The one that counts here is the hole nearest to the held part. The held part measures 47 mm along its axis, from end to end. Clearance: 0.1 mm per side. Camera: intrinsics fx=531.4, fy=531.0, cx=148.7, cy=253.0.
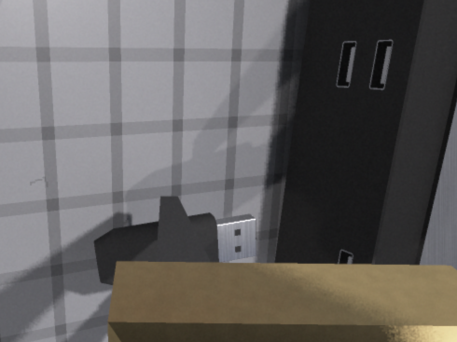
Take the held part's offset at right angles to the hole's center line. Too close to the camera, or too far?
Too far.
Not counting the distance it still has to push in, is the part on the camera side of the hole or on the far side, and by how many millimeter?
On the far side, 3.1 mm.
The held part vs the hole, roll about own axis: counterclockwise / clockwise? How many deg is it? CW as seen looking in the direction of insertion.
clockwise, 3 degrees
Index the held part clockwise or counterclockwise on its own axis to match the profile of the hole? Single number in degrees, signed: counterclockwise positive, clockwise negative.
+3
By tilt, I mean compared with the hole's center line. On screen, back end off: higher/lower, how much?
Lower, 3°
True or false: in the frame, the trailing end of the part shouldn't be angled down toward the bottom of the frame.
True
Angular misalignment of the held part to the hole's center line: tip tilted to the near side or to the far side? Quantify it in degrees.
near side, 18 degrees
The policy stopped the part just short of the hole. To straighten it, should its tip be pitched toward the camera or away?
Its tip should be pitched away from the camera.
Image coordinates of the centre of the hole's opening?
(343, 270)
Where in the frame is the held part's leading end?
(253, 234)
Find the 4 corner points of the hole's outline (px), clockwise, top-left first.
(341, 250), (352, 254), (346, 291), (334, 286)
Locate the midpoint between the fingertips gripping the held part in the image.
(167, 244)
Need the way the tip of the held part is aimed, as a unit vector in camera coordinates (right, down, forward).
[0.98, -0.17, 0.14]
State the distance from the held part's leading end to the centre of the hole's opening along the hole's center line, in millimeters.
30.0 mm
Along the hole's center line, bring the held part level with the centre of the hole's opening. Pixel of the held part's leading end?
(330, 227)
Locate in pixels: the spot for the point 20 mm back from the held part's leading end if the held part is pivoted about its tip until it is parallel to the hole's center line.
(195, 240)
